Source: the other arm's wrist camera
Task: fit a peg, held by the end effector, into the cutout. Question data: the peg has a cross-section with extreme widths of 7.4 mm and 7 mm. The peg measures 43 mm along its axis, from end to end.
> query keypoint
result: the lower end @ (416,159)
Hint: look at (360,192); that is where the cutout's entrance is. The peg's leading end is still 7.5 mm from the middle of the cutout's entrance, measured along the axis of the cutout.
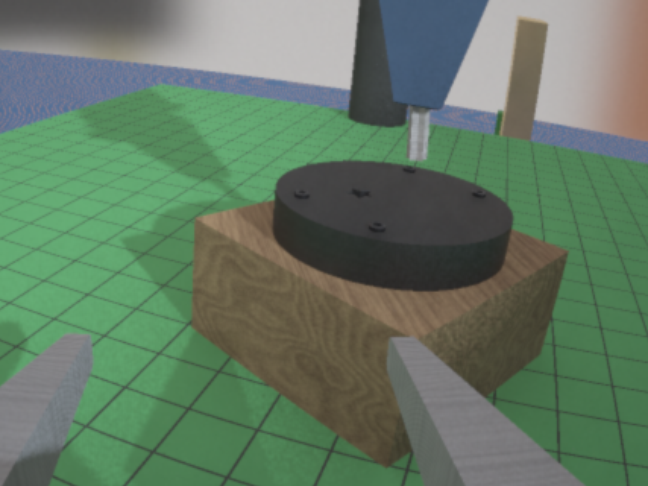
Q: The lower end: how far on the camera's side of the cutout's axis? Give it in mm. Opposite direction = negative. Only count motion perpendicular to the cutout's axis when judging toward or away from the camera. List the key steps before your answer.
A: Lower end at (416,159), cutout at (360,192)
Gap along the axis ≈ 7.5 mm
Pushed straight in, it lands at (413,179)
Its miss has a component of 20.8 px further from the camera
Scale that way ≈ 0.89 px/mm
Offset = 20.8 / 0.89 = 23.4 mm
So: -23.4
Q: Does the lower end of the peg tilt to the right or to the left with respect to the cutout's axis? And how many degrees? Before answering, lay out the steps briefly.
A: Lower end at (416,159)
10 mm back along its center line: (418,131)
If it were straight, that would be at (420,131)
The difference has a component of 1.9 px to the left
At about 2.83 px/mm, that's 1.9 / 2.83 = 0.7 mm
Its rear end leans asin(0.7 / 10) = 4° that way, so its lower end points to the right
So: Right, 4 degrees
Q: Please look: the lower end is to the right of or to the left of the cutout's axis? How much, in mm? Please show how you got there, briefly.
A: Lower end at (416,159), cutout at (360,192)
Gap along the axis ≈ 7.5 mm
Pushed straight in, it lands at (413,179)
Its miss has a component of 50.6 px to the right
Scale that way ≈ 2.92 px/mm
Offset = 50.6 / 2.92 = 17.3 mm
So: Right, 17.3 mm
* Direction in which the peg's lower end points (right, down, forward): [-0.01, 0.96, 0.28]
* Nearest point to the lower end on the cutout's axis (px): (363,170)
